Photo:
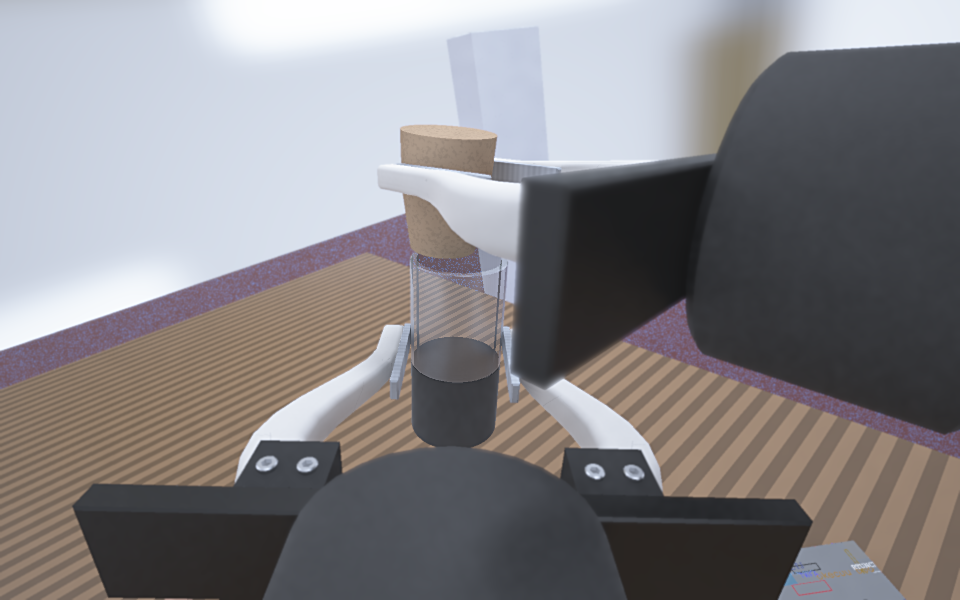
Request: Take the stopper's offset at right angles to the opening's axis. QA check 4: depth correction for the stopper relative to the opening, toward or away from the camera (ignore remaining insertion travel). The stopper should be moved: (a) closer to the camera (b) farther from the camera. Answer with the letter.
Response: a
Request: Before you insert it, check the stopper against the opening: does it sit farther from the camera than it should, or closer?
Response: Farther
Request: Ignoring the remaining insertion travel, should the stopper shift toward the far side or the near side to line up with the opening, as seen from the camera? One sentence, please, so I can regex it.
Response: It should shift toward the near side.
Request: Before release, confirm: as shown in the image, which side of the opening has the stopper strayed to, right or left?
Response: Left
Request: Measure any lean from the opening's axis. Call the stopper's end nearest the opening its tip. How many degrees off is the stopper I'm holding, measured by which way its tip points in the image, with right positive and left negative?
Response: -2°
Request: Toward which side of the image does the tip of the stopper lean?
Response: Left
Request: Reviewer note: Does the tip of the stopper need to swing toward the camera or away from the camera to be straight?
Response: The tip needs to swing 3° toward the camera.
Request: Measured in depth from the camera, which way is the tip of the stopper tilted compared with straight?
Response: Away from the camera
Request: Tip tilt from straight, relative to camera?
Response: 3° away from the camera.
